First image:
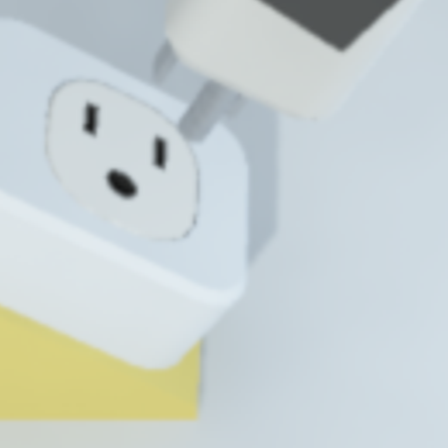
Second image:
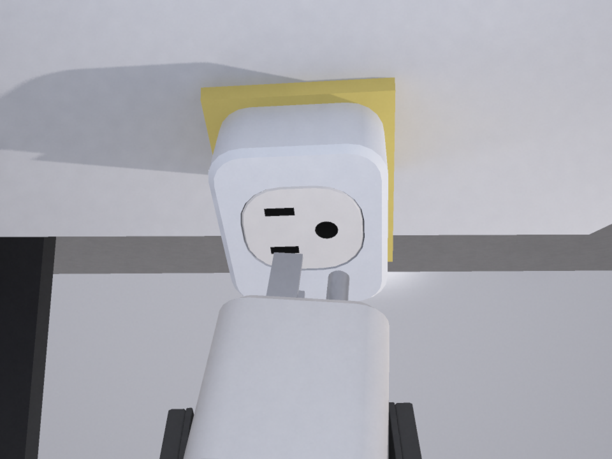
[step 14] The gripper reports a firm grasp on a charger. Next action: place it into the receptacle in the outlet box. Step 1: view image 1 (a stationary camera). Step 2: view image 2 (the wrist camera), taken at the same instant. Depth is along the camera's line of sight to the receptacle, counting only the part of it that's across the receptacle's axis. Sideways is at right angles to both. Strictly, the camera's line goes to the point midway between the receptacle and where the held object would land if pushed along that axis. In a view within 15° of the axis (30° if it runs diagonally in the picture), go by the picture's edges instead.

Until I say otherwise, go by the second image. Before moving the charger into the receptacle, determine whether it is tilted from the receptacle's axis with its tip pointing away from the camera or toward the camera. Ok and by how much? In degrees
toward, 4°
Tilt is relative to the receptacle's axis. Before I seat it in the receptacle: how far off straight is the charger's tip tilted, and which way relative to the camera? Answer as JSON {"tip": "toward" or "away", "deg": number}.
{"tip": "toward", "deg": 4}
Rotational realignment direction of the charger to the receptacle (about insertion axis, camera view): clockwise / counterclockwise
counterclockwise
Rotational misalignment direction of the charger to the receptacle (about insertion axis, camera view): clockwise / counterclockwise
clockwise
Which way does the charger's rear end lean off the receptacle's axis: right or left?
left
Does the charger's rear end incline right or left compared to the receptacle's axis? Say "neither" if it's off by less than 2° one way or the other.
left
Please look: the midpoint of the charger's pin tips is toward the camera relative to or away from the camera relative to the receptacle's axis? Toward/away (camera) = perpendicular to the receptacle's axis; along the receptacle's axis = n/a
toward
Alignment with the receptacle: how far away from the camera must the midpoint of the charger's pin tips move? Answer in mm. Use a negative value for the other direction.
2.2
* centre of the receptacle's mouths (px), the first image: (123, 158)
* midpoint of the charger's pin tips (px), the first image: (191, 110)
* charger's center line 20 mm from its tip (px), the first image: (258, 17)
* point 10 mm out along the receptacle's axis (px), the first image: (158, 118)
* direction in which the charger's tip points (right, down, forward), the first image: [-0.51, 0.69, 0.51]
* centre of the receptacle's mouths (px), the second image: (302, 230)
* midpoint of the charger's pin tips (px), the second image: (312, 274)
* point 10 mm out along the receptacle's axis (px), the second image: (300, 259)
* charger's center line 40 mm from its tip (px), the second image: (292, 443)
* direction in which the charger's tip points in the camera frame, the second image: [0.10, -0.71, 0.70]
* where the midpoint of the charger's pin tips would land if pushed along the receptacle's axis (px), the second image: (315, 224)
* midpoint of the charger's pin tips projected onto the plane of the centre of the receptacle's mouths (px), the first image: (132, 177)
